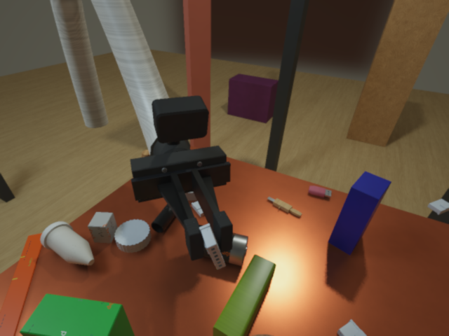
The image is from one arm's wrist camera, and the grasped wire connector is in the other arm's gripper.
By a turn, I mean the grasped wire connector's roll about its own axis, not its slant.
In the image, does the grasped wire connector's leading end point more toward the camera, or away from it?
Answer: toward
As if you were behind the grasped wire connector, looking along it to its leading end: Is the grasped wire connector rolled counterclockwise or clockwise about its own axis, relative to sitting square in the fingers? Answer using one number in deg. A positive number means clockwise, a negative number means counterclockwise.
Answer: 15
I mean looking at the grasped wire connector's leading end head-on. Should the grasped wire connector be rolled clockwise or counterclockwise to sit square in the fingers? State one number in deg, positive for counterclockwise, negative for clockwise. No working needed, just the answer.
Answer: -15
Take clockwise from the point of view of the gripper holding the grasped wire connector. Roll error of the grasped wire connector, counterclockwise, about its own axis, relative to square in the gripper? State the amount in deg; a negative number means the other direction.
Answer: -15
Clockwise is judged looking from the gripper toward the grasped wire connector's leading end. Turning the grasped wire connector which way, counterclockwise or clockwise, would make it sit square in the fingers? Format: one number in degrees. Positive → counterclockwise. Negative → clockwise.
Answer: 15
